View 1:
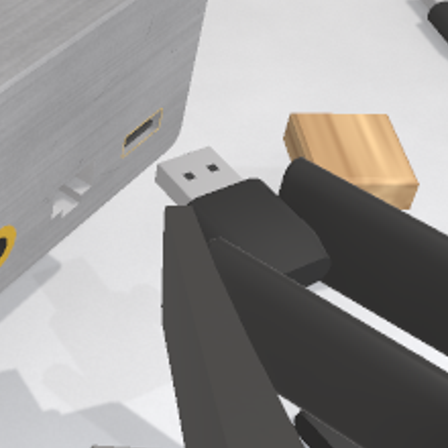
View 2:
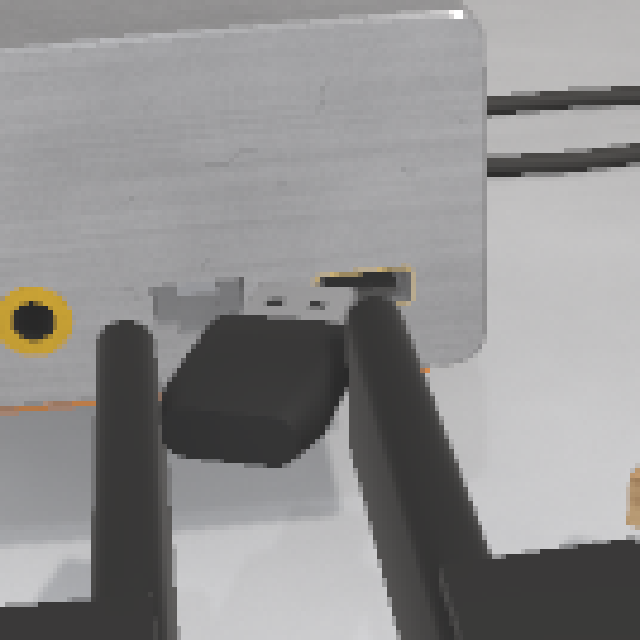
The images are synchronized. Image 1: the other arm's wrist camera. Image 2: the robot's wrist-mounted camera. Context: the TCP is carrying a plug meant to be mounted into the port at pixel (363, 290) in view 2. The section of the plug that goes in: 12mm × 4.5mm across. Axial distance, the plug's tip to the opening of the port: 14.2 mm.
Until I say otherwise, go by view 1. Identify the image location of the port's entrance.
(142, 132)

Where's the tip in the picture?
(181, 162)

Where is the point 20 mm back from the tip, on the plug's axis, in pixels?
(246, 230)

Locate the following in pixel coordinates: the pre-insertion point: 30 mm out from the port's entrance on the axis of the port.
(270, 206)

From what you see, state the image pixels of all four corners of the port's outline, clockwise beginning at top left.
(125, 138), (162, 108), (158, 127), (122, 157)

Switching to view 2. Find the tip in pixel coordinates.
(309, 300)

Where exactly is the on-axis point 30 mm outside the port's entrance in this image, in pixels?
(402, 404)

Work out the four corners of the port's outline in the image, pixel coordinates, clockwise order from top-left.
(316, 277), (409, 268), (410, 302), (318, 311)

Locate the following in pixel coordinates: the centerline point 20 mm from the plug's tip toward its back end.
(263, 376)

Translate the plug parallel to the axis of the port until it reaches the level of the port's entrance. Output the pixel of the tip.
(296, 251)

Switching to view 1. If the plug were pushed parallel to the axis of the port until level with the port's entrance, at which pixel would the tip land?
(120, 127)

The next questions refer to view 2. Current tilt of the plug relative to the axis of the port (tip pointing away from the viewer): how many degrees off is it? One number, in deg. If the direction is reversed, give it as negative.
7

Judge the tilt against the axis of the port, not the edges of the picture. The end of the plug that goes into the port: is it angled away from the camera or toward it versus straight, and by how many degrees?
Away from the camera, 7°

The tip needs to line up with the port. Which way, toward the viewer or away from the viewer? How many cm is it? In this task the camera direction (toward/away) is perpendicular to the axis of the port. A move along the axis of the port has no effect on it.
0.84 cm away

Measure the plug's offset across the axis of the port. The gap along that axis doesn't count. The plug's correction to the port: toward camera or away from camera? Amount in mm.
Away from camera, 8.4 mm.

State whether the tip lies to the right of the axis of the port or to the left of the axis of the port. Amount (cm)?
0.71 cm left

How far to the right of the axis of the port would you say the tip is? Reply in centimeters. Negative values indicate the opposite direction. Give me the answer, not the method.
-0.71

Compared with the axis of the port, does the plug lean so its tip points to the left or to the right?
right

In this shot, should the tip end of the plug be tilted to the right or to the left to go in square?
It should be tilted to the left.

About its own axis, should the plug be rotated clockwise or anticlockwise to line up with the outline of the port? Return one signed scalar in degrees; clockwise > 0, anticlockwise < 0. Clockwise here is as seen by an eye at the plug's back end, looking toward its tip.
0

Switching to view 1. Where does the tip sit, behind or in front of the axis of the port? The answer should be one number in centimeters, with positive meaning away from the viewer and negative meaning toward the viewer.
-1.09

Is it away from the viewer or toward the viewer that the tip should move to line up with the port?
away
